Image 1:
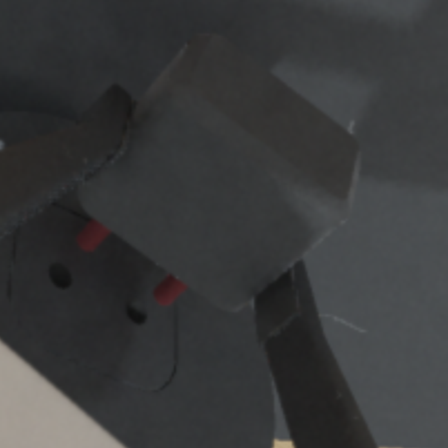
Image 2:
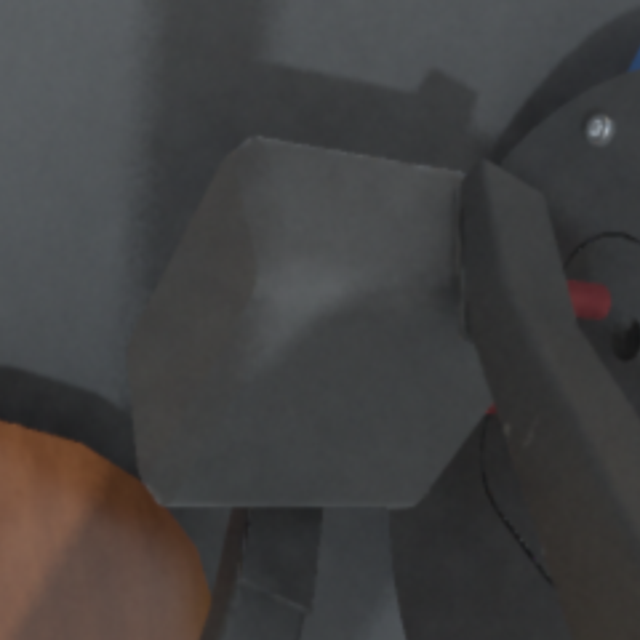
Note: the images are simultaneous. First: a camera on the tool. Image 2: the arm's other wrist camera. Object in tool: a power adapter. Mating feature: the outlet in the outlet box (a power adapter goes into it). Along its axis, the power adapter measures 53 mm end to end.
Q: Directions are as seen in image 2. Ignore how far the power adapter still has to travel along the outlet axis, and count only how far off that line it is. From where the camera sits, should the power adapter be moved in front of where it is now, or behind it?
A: in front
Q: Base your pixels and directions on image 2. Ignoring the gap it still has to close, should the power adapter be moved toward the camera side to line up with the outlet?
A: Yes
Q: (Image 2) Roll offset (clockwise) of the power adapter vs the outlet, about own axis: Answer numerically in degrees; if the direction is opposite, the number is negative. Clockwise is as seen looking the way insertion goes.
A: 20
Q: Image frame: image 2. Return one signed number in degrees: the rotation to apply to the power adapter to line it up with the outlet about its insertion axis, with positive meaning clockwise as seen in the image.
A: -20
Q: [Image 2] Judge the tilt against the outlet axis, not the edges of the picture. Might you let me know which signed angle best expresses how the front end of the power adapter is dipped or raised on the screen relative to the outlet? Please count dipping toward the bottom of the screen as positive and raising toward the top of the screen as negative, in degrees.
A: -8°
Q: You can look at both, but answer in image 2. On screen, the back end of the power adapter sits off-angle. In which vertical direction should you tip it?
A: Up
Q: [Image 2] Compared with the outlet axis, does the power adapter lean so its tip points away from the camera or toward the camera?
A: toward
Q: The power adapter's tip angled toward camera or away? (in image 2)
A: toward
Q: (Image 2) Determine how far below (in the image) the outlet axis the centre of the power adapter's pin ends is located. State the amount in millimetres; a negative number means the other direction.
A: -5.4
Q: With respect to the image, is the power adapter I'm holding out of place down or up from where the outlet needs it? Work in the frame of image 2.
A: up
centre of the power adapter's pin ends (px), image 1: (123, 270)
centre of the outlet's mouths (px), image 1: (99, 294)
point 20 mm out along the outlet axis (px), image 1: (165, 247)
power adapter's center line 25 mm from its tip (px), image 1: (190, 202)
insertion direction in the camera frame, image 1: [-0.67, 0.55, 0.50]
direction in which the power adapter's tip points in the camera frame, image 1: [-0.55, 0.63, 0.56]
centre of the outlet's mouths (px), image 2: (592, 404)
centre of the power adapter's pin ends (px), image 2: (564, 351)
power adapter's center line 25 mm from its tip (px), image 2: (401, 336)
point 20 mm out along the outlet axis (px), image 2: (474, 373)
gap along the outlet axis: 2.9 mm
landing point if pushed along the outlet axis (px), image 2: (580, 355)
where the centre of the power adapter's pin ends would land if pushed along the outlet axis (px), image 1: (114, 276)
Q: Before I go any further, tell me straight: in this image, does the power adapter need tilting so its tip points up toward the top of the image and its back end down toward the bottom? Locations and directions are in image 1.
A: Yes
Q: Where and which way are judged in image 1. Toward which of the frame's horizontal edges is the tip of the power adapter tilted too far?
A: Toward the bottom edge
